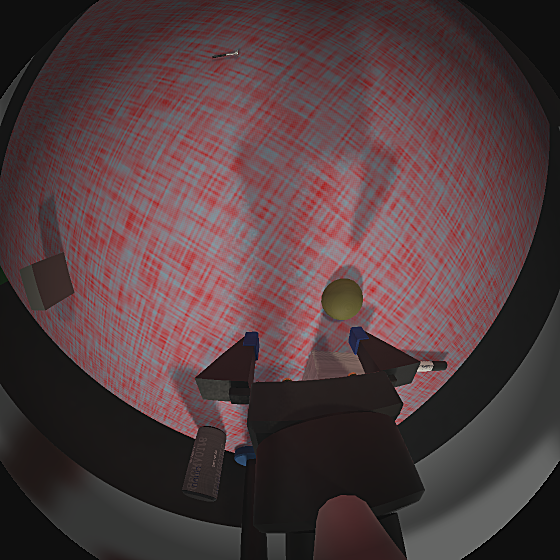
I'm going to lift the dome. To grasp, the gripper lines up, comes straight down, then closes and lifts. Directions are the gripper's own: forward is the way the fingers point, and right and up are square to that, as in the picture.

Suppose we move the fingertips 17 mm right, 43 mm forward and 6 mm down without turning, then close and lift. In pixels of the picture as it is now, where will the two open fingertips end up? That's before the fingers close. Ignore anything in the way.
(279, 318) and (350, 314)

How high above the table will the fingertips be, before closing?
11 mm

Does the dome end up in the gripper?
No.
